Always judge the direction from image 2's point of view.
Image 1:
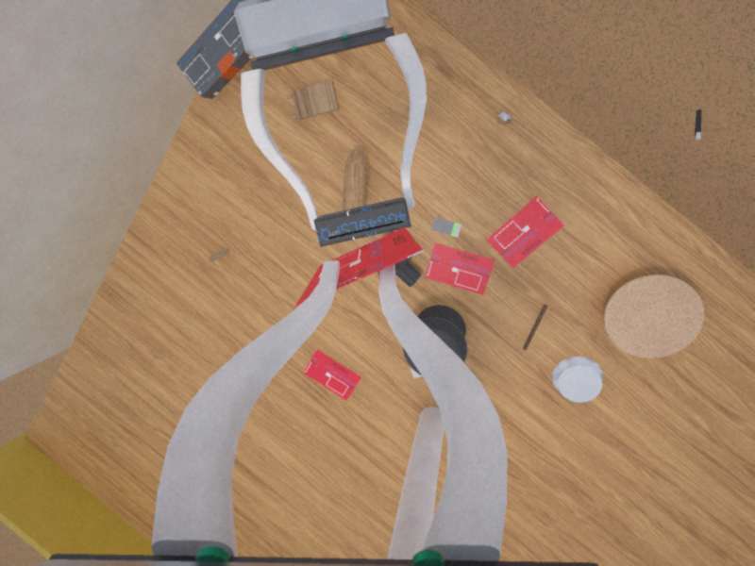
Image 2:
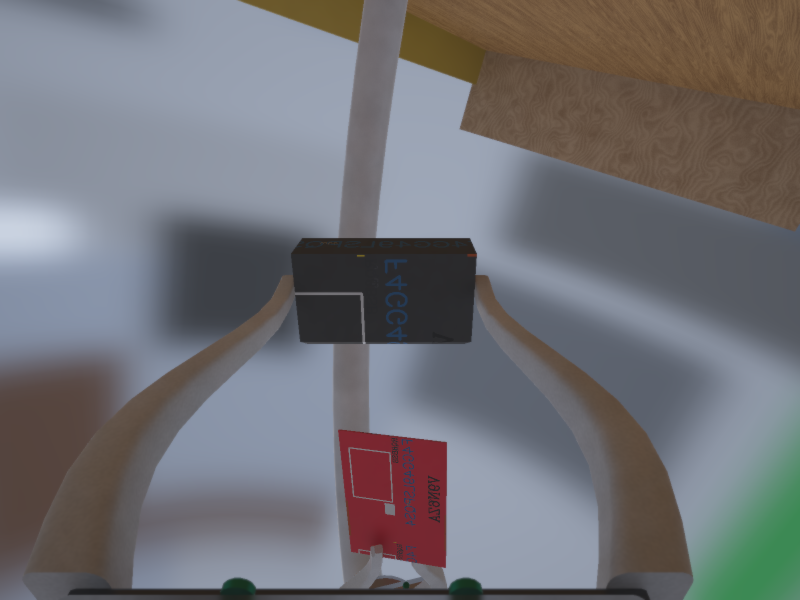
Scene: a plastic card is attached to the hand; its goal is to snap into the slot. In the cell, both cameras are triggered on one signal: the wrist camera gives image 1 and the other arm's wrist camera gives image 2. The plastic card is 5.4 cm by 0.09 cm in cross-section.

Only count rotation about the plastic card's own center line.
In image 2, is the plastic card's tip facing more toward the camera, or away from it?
Toward
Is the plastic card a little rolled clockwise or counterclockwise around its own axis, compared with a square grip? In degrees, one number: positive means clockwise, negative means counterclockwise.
+26
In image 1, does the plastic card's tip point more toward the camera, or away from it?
Away
